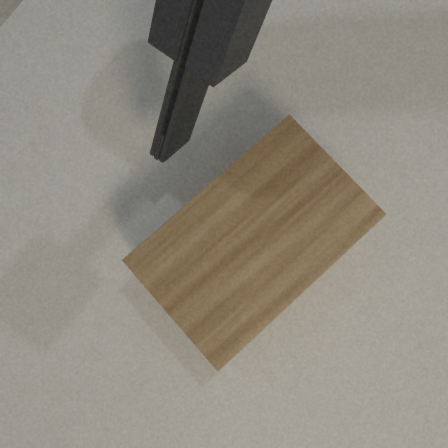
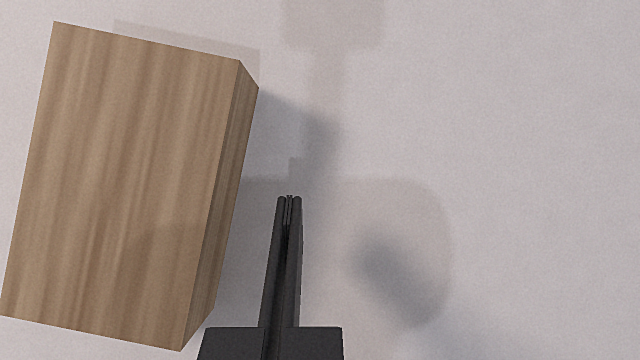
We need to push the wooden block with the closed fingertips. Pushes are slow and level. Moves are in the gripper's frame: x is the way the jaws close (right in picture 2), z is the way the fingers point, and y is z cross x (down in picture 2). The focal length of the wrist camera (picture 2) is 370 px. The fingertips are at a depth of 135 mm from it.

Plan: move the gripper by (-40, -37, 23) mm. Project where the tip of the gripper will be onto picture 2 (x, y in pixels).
(179, 100)

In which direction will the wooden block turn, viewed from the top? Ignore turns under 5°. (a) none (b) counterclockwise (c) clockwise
b

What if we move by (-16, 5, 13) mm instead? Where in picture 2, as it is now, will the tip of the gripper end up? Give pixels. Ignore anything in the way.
(254, 209)

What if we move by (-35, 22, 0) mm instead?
(203, 265)

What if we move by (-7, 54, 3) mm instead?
(279, 309)
